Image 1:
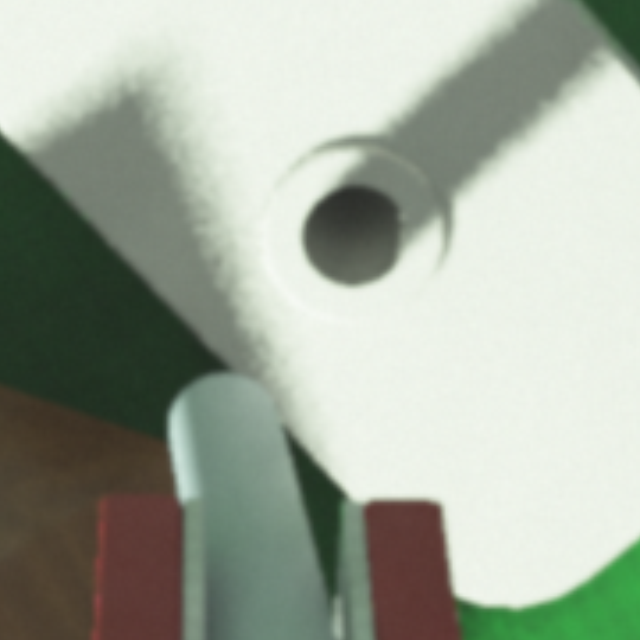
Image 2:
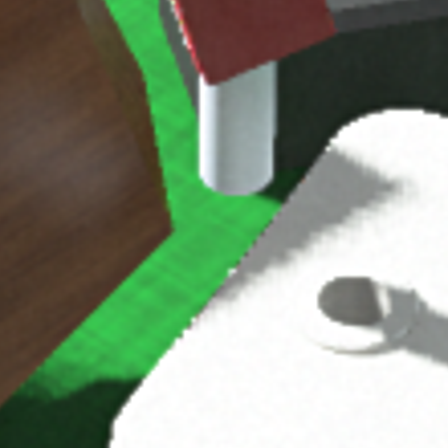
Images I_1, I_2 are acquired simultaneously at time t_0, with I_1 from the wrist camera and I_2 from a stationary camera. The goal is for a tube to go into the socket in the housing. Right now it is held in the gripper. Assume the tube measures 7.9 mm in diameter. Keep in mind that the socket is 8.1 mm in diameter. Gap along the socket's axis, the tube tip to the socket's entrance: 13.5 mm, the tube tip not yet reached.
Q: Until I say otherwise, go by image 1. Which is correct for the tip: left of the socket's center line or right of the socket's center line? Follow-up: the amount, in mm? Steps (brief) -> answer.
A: Tip at [224, 424], socket at [354, 236]
Gap along the axis ≈ 13.5 mm
Pushed straight in, it lands at [220, 364]
Its miss has a component of 149.8 px left
Scale that way ≈ 13.12 px/mm
Offset = 149.8 / 13.12 = 11.4 mm
Answer: left, 11.4 mm
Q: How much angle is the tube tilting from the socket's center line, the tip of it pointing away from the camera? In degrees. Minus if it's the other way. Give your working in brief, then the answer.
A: If it were straight, the tube would be seen about 20° from end-on
It's seen about 23° from end-on
Its tail end leans 23 - 20 = 3° away from the camera, so its tip points towards the camera
Answer: -3
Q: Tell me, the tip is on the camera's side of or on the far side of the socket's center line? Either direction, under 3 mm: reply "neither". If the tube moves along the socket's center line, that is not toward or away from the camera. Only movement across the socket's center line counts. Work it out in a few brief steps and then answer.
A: Image 1: tip at [224, 424], socket at [354, 236]
Image 2: tip at [236, 168], socket at [354, 300]
Let g be the gap along the axis, d the offset away from image 1's camera, and s the offset to the right in image 1
s ≈ -11.4 mm
In image 1 it looks 11.0 mm out along the axis: 0.28 g + 0.95 d + 0.1 s = 11.0
In image 2 it looks 13.3 mm out along the axis: 0.71 g - 0.36 d - 0.6 s = 13.3
Solving: g = 13.6 mm, d = 8.8 mm
Answer: far side
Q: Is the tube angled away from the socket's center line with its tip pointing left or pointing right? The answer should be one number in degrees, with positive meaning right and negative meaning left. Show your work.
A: Tip at [224, 424]
30 mm back along its center line: [263, 609]
If it were straight, that would be at [233, 593]
The difference has a component of 26.7 px right
At about 16.33 px/mm, that's 26.7 / 16.33 = 1.6 mm
Its tail end leans asin(1.6 / 30) = 3° that way, so its tip points left
Answer: -3
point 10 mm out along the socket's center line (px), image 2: [357, 233]
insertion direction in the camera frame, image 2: [-0.03, 0.72, 0.69]
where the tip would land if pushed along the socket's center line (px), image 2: [233, 259]
